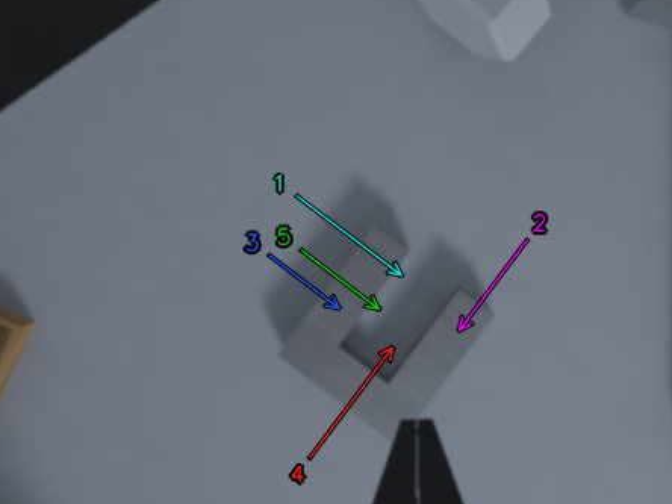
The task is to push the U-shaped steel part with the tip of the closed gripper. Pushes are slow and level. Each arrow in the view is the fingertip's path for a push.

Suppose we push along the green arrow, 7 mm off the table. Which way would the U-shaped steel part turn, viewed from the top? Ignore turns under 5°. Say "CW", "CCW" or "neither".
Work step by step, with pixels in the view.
The push goes from (300, 249) to (378, 308).
In the view, it goes mostly right.
The center of mass is at (380, 339).
The push's line passes above the center of mass.
Pushing right, above the center of mass, turns it clockwise.
Answer: CW
